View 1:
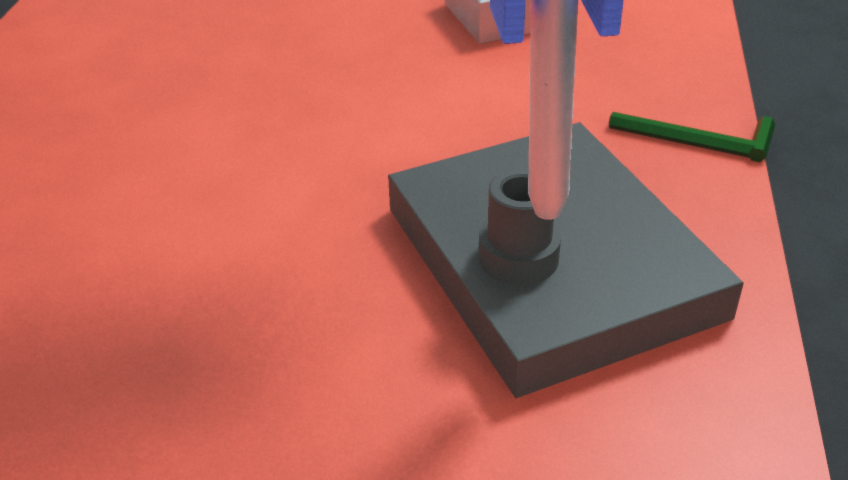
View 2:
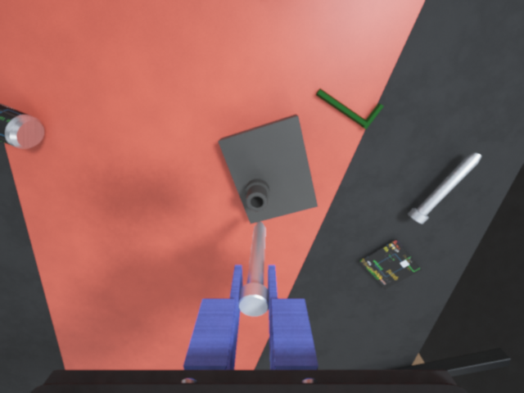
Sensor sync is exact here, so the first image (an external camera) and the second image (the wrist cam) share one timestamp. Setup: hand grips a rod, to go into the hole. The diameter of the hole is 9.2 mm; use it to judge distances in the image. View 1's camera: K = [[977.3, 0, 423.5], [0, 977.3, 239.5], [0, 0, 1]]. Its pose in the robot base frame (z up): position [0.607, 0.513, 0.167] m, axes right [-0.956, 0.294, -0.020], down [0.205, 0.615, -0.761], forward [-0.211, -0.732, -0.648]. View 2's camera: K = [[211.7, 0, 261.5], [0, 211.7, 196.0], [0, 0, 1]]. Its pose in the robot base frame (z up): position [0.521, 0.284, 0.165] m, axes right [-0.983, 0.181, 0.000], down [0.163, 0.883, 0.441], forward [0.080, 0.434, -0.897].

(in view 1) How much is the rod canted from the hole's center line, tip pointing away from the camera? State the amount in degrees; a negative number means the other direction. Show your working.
If it were straight, the rod would be seen about 51° from end-on
It's seen about 52° from end-on
Its tail end leans 52 - 51 = 1° farther from the camera, so its tip points closer to the camera
=> -1
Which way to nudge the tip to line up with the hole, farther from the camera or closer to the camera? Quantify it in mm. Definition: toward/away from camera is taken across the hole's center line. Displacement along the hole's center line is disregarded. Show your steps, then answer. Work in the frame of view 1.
View 1: tip at (547, 211), hole at (522, 187)
View 2: tip at (259, 225), hole at (256, 202)
Let g be the gap along the axis, d the offset away from view 1's camera, and s the offset to the right in view 1
s ≈ 5.8 mm
In view 1 it looks -4.7 mm out along the axis: 0.8 g + 0.61 d - 0.01 s = -4.7
In view 2 it looks 15.9 mm out along the axis: 0.47 g - 0.87 d + 0.17 s = 15.9
Solving: g = 5.1 mm, d = -14.4 mm
=> 14.4 mm farther
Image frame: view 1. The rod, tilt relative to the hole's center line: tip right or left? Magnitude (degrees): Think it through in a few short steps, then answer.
Tip at (547, 211)
30 mm back along its center line: (551, 86)
If it were straight, that would be at (557, 87)
The difference has a component of 5.9 px left
At about 5.32 px/mm, that's 5.9 / 5.32 = 1.1 mm
Its tail end leans asin(1.1 / 30) = 2° that way, so its tip points right
=> 2 degrees right
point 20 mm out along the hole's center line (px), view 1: (526, 111)
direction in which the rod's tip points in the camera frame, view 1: [0.06, 0.77, 0.64]
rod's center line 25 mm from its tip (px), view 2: (258, 247)
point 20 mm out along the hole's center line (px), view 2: (256, 217)
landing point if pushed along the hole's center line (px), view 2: (260, 221)
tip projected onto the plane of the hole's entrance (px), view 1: (546, 230)
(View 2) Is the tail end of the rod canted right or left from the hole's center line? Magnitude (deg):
2 degrees left
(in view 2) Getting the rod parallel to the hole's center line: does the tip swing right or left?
left
